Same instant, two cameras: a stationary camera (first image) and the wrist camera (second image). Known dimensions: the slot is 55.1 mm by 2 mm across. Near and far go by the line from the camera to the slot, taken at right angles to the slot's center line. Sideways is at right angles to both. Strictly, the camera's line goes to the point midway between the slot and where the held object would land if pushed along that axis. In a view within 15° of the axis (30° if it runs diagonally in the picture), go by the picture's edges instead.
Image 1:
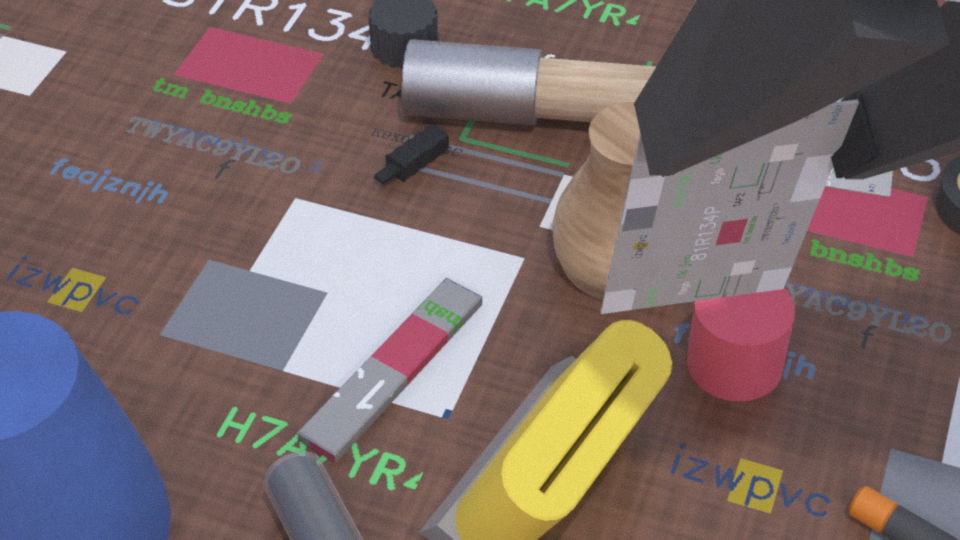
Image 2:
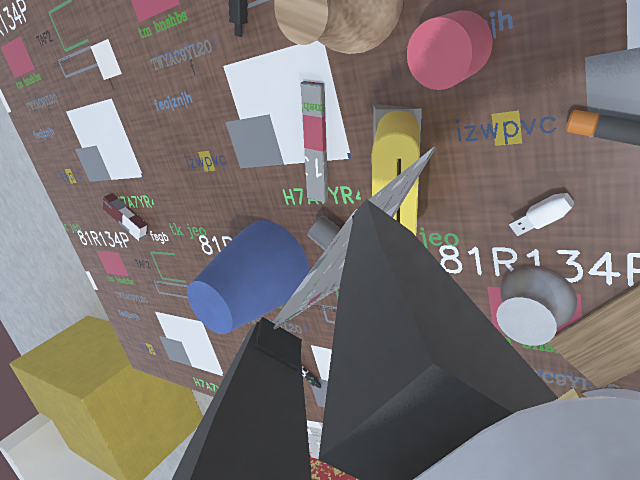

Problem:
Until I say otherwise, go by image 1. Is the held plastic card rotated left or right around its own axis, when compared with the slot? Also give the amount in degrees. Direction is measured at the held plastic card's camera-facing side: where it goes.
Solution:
44.4° left
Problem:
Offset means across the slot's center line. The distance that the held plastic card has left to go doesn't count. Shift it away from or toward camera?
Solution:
Toward
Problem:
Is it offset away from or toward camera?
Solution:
Away
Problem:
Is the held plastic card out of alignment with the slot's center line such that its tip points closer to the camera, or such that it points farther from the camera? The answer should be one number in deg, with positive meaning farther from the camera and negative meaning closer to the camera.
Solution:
8.7
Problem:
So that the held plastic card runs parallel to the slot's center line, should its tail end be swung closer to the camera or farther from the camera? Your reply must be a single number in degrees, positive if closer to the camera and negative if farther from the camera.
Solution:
-8.7
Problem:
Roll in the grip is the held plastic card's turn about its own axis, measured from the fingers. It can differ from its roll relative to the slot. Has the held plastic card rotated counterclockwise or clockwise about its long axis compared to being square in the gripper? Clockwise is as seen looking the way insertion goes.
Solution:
Clockwise
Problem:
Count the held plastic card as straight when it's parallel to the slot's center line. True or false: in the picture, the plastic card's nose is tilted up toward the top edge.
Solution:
False
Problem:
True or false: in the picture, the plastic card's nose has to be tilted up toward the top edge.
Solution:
True
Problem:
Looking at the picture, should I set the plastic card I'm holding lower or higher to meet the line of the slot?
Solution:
lower
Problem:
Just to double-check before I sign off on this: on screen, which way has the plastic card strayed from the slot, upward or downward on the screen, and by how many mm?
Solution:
Upward, 6.5 mm
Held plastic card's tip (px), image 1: (692, 300)
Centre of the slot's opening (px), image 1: (591, 425)
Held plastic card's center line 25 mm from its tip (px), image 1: (707, 252)
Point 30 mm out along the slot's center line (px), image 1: (634, 386)
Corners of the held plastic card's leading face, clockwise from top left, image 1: (605, 311), (777, 287), (778, 289), (605, 313)
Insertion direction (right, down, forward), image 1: [-0.33, 0.44, 0.83]
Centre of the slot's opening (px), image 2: (398, 206)
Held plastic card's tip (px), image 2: (391, 182)
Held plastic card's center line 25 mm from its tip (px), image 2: (371, 210)
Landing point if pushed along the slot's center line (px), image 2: (394, 153)
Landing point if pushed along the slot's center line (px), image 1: (637, 352)
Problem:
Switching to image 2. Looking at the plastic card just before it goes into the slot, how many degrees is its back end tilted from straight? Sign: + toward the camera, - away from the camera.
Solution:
-7.5°
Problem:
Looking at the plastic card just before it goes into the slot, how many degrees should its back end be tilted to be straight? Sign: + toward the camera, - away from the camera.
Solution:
+7.5°
